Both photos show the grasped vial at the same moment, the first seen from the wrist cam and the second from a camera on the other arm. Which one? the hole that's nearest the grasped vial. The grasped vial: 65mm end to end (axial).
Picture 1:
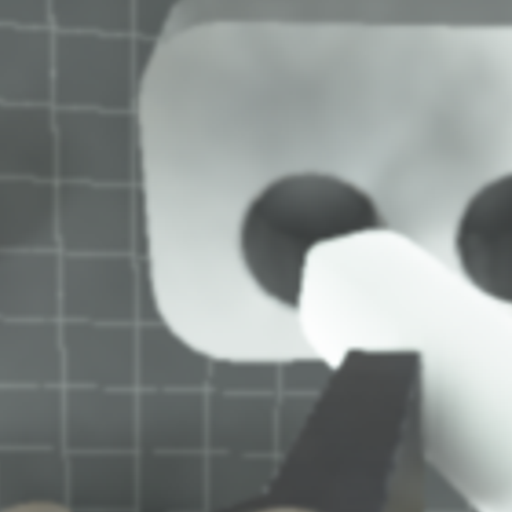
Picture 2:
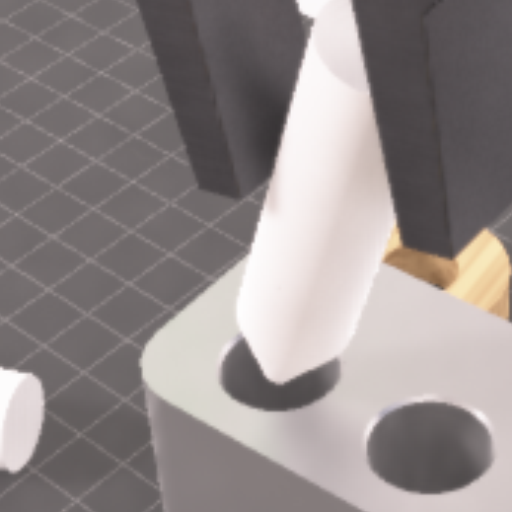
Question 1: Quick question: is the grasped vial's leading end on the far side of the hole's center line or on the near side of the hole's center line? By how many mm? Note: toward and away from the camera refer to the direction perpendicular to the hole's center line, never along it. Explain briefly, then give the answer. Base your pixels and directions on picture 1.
Picture 1: tip at (323, 259), hole at (313, 244)
Picture 2: tip at (278, 370), hole at (279, 365)
Let g be the gap along the axis, d the offset away from picture 1's camera, and s the offset to the right in picture 1
s ≈ 0.9 mm
In picture 1 it looks 1.7 mm out along the axis: 0.29 g + 0.96 d - 0.01 s = 1.7
In picture 2 it looks -0.7 mm out along the axis: 0.71 g - 0.55 d - 0.44 s = -0.7
Solving: g = 0.8 mm, d = 1.5 mm
Answer: Far side, 1.5 mm
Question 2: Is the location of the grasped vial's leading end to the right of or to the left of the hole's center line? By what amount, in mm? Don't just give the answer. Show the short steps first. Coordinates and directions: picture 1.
Tip at (323, 259), hole at (313, 244)
Gap along the axis ≈ 0.8 mm
Pushed straight in, it lands at (322, 257)
Its miss has a component of 7.7 px right
Scale that way ≈ 9.09 px/mm
Offset = 7.7 / 9.09 = 0.8 mm
Answer: Right, 0.8 mm
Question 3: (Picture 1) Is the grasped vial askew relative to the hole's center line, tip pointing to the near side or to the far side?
Near side
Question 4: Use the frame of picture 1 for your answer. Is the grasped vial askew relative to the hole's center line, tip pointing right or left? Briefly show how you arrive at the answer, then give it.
Tip at (323, 259)
30 mm back along its center line: (436, 358)
If it were straight, that would be at (333, 355)
The difference has a component of 103.2 px right
At about 10.68 px/mm, that's 103.2 / 10.68 = 9.7 mm
Its rear end leans asin(9.7 / 30) = 19° that way, so its tip points left
Answer: Left
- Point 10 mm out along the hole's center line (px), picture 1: (316, 272)
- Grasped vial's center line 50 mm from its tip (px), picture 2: (355, 132)
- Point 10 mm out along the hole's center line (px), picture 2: (275, 309)
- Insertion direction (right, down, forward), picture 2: [0.07, 0.73, 0.68]
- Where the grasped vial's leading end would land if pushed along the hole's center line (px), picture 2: (278, 374)
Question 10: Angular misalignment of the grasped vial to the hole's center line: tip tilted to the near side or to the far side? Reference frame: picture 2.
Far side
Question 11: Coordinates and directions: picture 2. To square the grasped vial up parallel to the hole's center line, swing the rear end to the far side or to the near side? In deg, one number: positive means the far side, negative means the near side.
+15
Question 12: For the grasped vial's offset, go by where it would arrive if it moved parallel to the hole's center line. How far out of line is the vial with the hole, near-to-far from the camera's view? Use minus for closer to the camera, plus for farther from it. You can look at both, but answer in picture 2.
-1.8 mm
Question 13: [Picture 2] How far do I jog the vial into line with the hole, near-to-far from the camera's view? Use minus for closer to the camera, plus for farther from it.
+1.8 mm
